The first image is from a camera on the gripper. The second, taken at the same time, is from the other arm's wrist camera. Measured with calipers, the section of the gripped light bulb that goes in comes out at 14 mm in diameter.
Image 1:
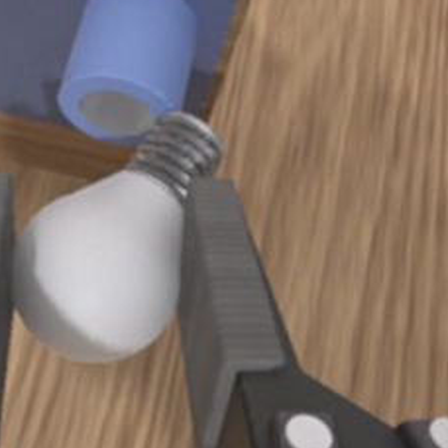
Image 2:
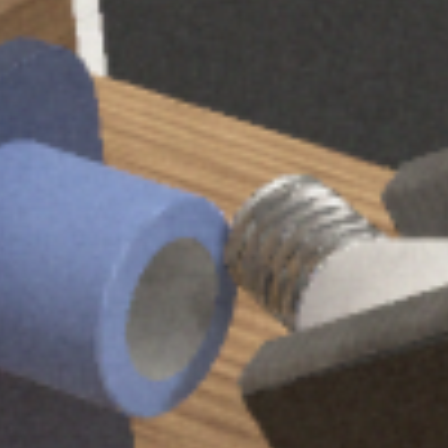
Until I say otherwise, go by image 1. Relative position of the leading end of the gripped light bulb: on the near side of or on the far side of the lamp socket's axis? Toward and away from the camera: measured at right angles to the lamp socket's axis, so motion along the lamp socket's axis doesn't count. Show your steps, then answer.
Image 1: leading end at [194, 135], lamp socket at [116, 113]
Image 2: leading end at [278, 231], lamp socket at [172, 309]
Let g be the gap along the axis, d the offset away from image 1's camera, and s the offset to the right in image 1
s ≈ 14.7 mm
In image 1 it looks 0.2 mm out along the axis: 0.85 g + 0.53 d - 0.04 s = 0.2
In image 2 it looks -10.9 mm across the axis (down is positive): 0.8 d - 0.6 s = -10.9
Solving: g = 2.5 mm, d = -2.6 mm
Answer: near side
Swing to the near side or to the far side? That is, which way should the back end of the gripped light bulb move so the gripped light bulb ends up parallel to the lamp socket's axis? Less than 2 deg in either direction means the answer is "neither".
near side
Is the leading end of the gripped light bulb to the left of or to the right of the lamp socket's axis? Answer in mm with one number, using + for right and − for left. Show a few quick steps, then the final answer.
Leading end at [194, 135], lamp socket at [116, 113]
Gap along the axis ≈ 2.5 mm
Pushed straight in, it lands at [197, 124]
Its miss has a component of 80.4 px right
Scale that way ≈ 5.49 px/mm
Offset = 80.4 / 5.49 = 14.6 mm
Answer: 14.6
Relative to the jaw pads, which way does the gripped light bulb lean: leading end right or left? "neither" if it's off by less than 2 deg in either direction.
right
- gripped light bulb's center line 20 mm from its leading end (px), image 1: [132, 224]
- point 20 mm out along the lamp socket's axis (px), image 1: [90, 209]
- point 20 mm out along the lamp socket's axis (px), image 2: [339, 367]
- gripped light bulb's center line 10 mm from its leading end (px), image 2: [334, 281]
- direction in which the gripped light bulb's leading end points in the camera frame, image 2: [-0.62, -0.59, 0.51]
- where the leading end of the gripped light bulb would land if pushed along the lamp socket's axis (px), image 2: [258, 225]
